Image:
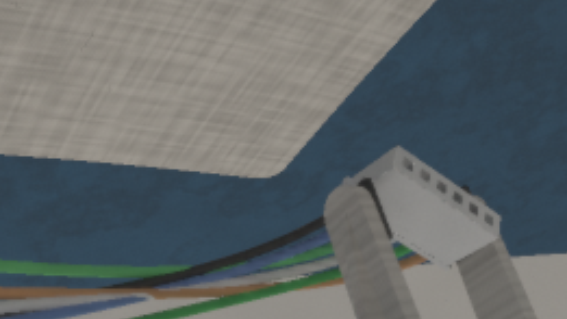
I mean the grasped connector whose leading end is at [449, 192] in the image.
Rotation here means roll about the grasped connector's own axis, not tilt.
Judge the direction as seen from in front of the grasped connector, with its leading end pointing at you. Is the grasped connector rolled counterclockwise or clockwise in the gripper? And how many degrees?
30.3 deg clockwise

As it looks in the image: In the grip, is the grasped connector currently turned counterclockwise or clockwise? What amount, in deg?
30.3 deg clockwise
